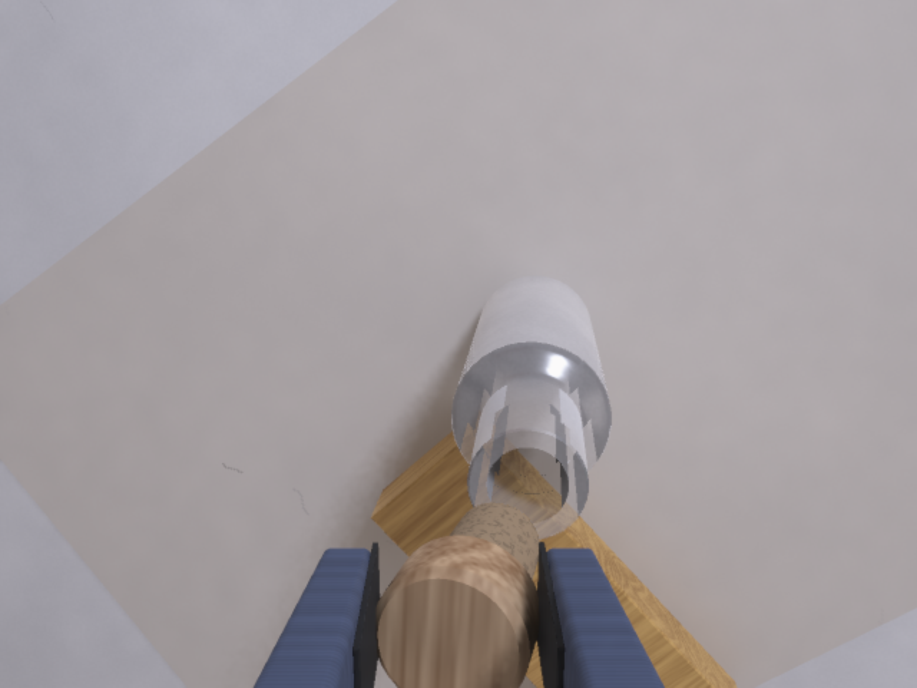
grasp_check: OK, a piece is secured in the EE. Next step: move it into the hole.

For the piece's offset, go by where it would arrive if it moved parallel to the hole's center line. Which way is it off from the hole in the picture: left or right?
Left
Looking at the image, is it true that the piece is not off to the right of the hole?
Yes
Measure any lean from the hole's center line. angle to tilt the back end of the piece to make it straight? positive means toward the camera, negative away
-2°
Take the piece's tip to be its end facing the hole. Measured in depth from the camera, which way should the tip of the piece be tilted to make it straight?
Toward the camera
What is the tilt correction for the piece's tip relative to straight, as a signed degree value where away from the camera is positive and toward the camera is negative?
-2°
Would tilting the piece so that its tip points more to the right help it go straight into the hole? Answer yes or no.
no
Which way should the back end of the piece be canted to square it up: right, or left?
It should be canted right.
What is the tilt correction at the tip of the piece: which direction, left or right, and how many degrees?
Left, 9°
